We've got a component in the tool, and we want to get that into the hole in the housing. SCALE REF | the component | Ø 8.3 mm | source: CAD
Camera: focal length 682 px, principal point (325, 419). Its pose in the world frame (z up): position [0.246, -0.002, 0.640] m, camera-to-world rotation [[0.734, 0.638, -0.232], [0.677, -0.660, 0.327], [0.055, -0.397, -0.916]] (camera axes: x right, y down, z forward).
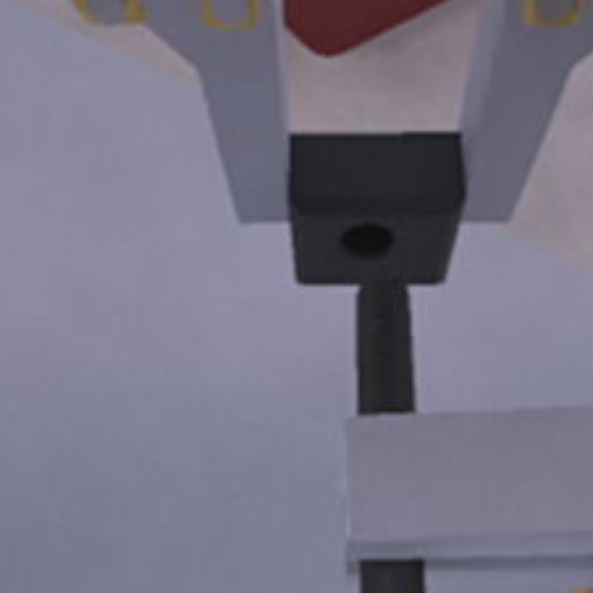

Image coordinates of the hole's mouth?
(367, 242)

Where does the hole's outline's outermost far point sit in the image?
(368, 258)

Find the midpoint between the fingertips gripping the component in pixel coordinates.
(345, 509)

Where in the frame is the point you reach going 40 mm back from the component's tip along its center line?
(390, 536)

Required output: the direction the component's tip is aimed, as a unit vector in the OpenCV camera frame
[0.00, -0.92, 0.40]

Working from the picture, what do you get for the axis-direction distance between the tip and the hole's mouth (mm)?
13.6 mm

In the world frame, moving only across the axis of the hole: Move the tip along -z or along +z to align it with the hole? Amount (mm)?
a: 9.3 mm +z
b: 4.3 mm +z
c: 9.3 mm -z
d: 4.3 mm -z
c

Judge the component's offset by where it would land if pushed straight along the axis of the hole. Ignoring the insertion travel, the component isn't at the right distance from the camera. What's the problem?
It's too close to the camera.

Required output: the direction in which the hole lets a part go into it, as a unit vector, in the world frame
[-0.67, 0.74, 0.00]

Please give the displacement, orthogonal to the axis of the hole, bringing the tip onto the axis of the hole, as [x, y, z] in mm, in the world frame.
[-0.7, -0.6, -9.3]

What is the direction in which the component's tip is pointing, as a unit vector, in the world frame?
[-0.67, 0.74, 0.00]

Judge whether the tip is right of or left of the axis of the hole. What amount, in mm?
Right, 2.2 mm

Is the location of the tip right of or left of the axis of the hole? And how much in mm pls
Right, 2.2 mm
